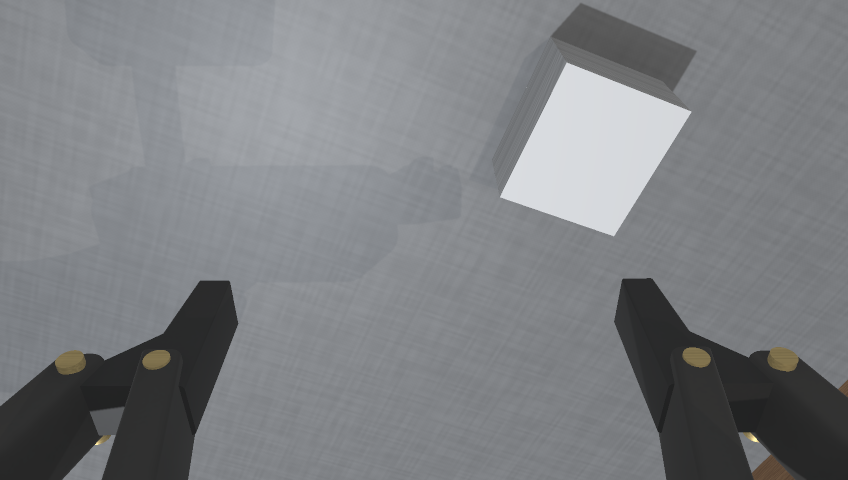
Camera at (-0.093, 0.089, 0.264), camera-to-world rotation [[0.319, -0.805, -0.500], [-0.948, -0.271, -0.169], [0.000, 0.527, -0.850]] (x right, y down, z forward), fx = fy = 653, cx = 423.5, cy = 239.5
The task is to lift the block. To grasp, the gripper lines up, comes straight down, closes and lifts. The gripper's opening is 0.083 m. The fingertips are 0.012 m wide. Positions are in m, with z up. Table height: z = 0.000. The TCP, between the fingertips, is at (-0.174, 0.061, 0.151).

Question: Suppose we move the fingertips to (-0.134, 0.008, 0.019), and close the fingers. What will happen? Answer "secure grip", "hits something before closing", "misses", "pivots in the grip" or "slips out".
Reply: slips out

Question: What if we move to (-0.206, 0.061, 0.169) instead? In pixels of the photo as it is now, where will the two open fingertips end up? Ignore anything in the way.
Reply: (189, 460) and (570, 459)

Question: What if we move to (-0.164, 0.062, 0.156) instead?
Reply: (230, 279) and (642, 277)

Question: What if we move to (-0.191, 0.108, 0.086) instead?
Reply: (123, 173) and (397, 171)
